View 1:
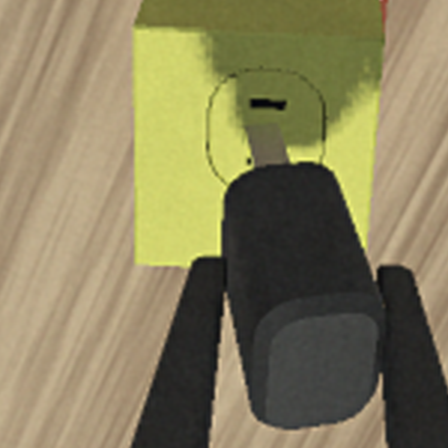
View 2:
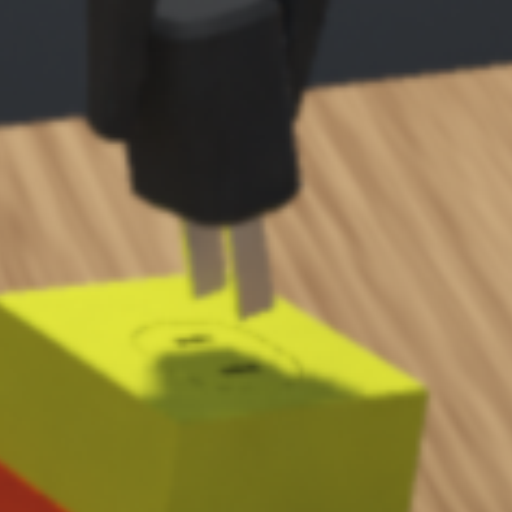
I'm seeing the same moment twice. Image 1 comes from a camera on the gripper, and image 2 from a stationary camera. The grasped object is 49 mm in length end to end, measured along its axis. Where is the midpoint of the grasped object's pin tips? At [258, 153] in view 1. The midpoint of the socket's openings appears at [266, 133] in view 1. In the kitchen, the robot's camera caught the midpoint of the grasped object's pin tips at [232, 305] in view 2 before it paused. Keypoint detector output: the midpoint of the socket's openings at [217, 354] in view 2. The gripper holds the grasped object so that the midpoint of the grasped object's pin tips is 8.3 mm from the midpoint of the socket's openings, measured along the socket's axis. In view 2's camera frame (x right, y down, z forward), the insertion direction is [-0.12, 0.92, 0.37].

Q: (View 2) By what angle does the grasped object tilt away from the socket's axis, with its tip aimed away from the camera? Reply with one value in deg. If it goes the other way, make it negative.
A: 3
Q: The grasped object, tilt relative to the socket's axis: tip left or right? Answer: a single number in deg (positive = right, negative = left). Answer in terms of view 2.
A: 15
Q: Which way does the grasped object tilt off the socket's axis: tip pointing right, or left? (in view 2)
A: Right
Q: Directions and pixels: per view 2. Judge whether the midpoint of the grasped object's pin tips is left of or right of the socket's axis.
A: Right
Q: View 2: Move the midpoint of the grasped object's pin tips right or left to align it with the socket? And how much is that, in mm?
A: Left, 1.3 mm
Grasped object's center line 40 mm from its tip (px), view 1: [306, 322]
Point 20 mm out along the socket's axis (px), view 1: [261, 194]
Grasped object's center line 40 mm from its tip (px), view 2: [197, 56]
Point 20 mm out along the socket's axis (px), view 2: [234, 231]
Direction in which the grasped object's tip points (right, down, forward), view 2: [0.14, 0.91, 0.39]
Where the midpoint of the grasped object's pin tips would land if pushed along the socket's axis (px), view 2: [225, 355]
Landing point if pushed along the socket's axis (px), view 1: [260, 129]
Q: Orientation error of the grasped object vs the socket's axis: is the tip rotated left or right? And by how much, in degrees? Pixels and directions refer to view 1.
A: Left, 14°
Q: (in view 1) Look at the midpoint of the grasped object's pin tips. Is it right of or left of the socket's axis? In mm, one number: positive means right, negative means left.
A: -1.1
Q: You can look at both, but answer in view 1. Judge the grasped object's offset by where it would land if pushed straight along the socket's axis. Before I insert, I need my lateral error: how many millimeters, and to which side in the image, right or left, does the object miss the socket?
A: 1.1 mm, left
